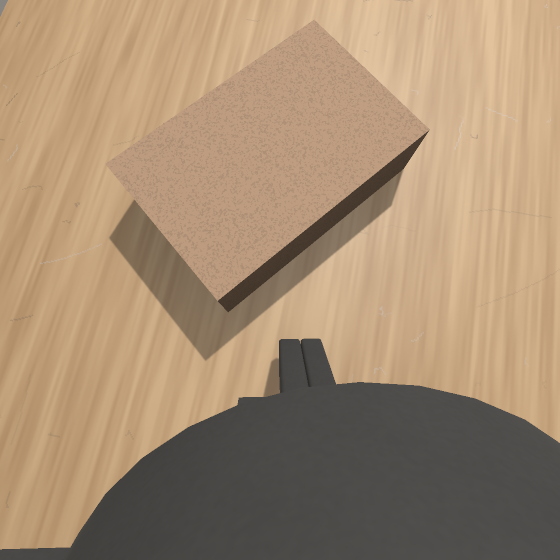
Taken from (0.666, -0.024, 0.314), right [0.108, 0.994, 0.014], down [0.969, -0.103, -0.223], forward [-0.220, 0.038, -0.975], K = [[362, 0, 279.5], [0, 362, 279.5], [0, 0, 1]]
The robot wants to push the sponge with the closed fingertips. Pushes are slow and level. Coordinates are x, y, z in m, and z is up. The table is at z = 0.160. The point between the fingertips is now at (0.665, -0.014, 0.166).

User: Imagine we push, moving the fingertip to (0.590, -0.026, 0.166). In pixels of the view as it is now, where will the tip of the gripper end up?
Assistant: (252, 189)

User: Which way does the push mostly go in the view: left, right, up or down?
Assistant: up

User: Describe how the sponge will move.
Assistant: It slides, and turns clockwise by about 25° (seen from above).
